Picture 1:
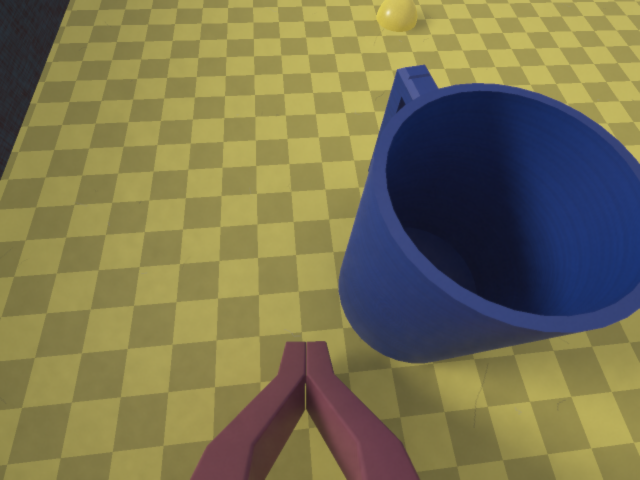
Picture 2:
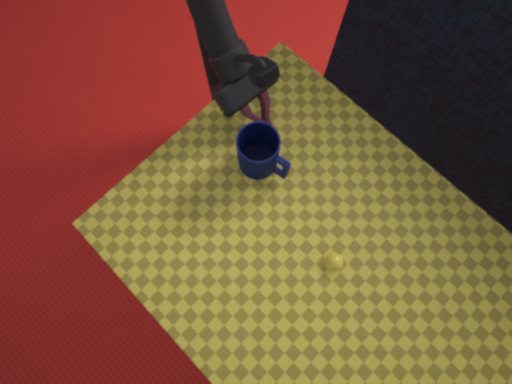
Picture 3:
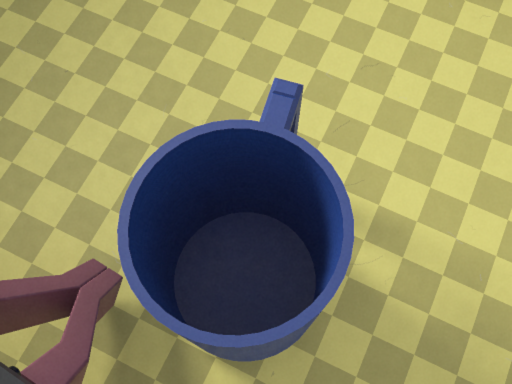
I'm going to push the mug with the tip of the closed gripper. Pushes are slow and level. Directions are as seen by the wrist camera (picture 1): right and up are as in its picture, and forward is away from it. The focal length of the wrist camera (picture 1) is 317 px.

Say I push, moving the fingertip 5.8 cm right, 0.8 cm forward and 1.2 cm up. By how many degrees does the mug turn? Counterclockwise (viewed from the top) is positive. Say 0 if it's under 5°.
35

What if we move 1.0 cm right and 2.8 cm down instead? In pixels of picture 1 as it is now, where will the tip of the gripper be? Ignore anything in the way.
[328, 420]
